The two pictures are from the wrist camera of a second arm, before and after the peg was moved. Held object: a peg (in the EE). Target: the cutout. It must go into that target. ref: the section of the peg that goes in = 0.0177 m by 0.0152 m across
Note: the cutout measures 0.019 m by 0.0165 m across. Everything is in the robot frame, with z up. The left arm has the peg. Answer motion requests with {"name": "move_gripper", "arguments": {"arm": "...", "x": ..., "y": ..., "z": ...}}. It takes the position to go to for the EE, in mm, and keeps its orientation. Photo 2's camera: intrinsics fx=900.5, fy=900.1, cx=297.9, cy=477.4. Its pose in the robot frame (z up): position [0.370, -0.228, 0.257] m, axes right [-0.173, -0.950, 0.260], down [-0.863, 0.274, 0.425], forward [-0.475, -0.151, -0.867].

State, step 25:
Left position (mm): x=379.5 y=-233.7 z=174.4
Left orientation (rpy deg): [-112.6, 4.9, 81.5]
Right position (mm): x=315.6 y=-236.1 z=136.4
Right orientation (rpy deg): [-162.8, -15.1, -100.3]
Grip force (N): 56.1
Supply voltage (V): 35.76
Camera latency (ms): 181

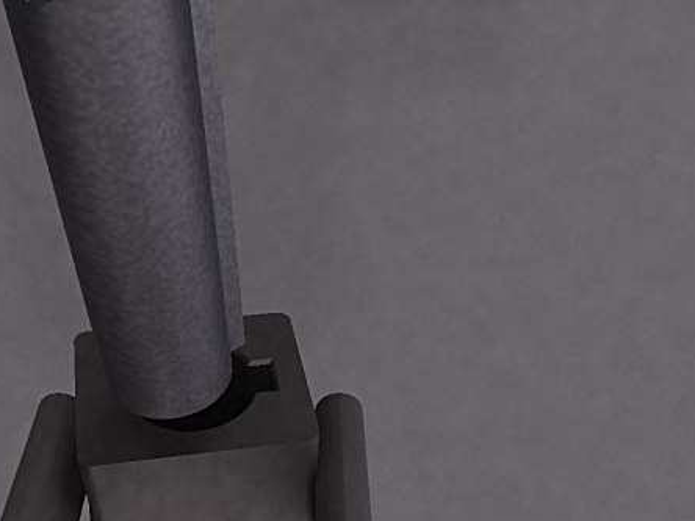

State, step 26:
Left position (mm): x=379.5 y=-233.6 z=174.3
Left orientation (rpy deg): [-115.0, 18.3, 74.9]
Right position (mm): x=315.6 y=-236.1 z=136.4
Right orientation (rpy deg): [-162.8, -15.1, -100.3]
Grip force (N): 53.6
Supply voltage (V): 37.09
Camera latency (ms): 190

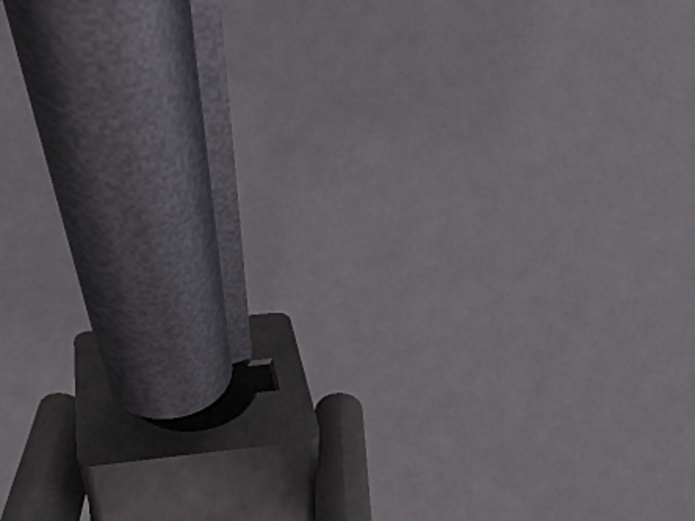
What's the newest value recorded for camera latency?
190 ms
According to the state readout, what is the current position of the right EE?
x=315.6 y=-236.1 z=136.4
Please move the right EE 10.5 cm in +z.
{"name": "move_gripper", "arguments": {"arm": "right", "x": 315.6, "y": -236.1, "z": 241.4}}
